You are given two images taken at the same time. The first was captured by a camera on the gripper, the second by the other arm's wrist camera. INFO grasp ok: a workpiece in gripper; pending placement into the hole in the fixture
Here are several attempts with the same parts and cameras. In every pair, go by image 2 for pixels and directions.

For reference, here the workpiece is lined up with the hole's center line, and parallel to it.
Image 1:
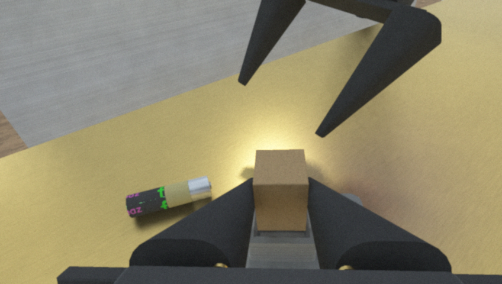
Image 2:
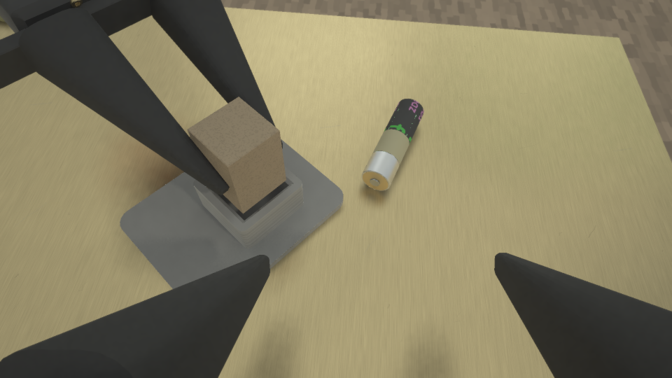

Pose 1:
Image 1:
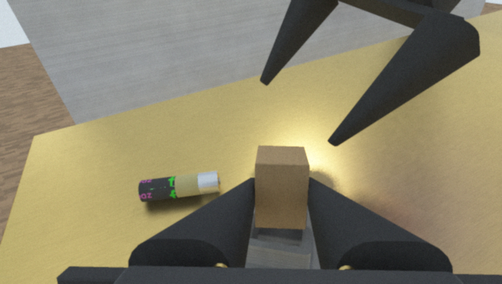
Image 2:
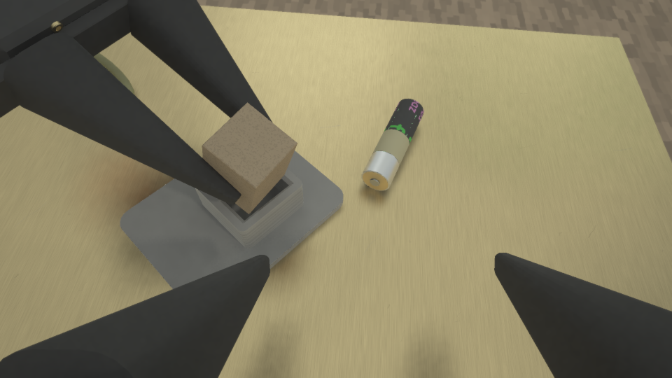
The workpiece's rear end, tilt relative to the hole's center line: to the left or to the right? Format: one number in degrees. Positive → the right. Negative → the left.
8.8

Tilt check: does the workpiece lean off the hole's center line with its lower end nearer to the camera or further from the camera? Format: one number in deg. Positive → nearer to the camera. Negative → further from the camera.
-16.6

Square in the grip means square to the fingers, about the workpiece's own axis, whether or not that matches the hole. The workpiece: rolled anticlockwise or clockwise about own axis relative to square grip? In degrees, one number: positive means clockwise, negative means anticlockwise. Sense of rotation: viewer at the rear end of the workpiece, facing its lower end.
-0.5

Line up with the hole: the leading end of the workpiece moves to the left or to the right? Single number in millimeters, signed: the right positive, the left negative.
0.4

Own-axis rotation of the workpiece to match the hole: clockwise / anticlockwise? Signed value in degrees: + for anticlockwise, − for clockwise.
-10.0

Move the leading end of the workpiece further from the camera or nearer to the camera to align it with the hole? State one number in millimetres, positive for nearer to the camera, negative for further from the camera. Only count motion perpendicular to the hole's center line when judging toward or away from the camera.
0.3
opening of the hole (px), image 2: [248, 183]

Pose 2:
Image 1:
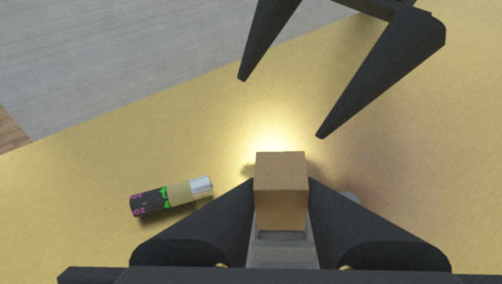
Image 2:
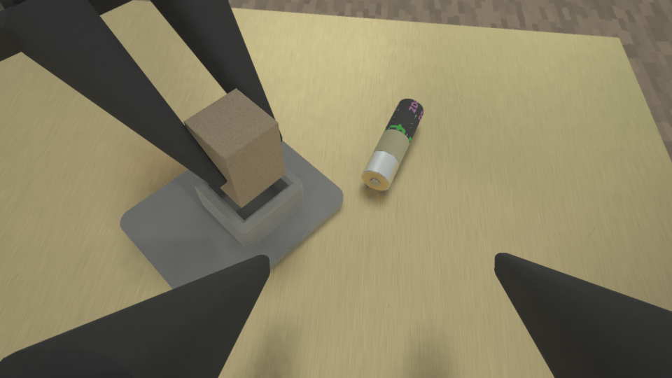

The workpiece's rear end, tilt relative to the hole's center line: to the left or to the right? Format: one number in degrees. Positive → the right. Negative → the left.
-0.4

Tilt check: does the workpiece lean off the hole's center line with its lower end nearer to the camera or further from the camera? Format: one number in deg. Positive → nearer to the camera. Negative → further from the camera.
-0.2

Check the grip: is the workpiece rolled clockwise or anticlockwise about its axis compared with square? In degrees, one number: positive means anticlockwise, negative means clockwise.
0.0

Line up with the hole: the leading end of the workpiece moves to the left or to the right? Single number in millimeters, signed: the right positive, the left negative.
-0.1

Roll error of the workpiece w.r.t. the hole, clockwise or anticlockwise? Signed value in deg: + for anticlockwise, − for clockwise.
0.0

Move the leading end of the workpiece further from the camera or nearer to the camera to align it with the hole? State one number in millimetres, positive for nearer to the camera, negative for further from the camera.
0.1
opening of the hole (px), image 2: [248, 183]

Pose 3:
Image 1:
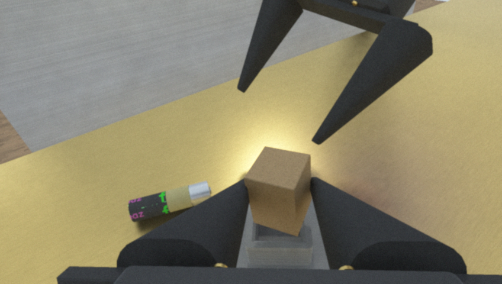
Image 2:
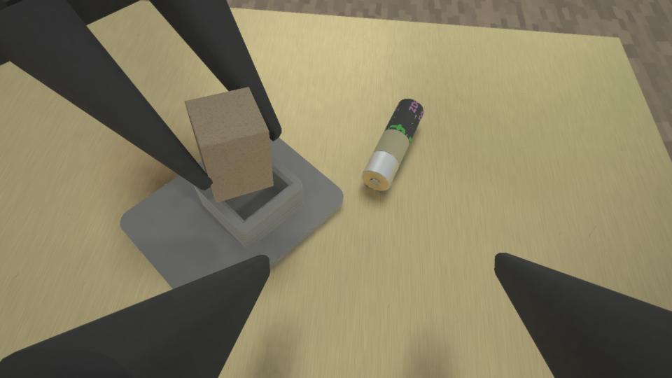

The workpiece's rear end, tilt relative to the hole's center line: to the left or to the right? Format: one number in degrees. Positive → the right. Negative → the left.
3.4

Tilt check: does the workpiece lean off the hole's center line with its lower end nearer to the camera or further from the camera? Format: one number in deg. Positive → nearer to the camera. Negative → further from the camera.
1.8

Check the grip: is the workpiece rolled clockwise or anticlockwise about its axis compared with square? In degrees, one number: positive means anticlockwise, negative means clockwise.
-22.2

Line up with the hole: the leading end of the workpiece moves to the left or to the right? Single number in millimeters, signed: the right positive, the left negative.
4.0

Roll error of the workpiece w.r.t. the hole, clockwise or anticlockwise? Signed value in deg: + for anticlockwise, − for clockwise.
-22.2
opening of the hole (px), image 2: [248, 183]
